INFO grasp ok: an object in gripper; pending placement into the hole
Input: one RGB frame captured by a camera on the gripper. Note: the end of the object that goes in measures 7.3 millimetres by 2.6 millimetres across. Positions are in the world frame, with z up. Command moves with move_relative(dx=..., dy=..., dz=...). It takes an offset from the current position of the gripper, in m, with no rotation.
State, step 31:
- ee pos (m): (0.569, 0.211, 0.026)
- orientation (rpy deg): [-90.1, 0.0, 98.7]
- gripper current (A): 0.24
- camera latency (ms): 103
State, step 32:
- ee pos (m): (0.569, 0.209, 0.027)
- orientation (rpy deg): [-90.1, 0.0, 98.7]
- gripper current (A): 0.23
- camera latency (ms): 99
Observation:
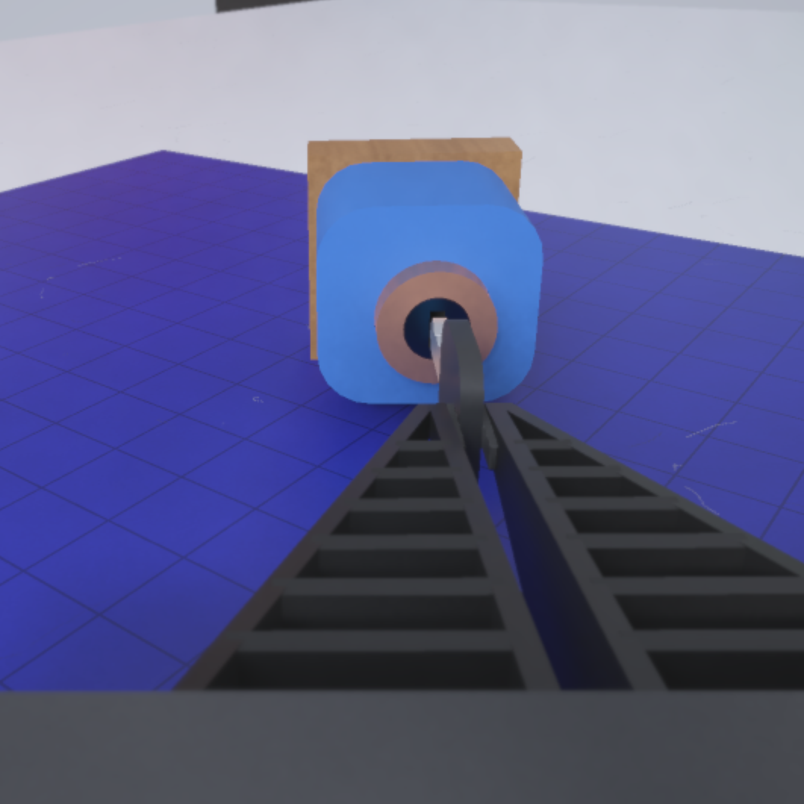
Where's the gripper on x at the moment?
0.569
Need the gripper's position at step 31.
(0.569, 0.211, 0.026)
